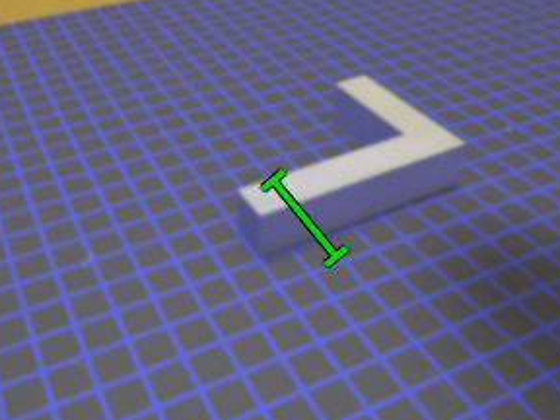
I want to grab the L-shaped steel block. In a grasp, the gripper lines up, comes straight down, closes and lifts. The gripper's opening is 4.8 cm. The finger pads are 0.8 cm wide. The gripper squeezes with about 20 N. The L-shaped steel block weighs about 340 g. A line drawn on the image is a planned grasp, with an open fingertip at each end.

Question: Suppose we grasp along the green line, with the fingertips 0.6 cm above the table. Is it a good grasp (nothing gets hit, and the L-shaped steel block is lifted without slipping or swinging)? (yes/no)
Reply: yes
